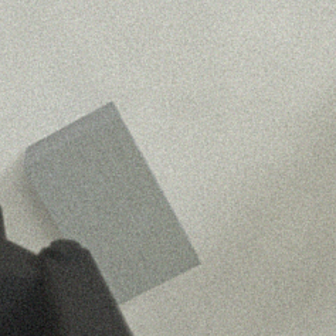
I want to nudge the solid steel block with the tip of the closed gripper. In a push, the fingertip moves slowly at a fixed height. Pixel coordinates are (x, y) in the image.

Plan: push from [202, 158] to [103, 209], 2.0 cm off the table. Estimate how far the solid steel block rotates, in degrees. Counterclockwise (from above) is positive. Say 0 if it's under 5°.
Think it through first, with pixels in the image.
In the image, it goes mostly left.
The center of mass is at [110, 203].
The push's line passes through the center of mass.
Pushing left, through the center of mass, slides it with almost no turn.
Answer: 0
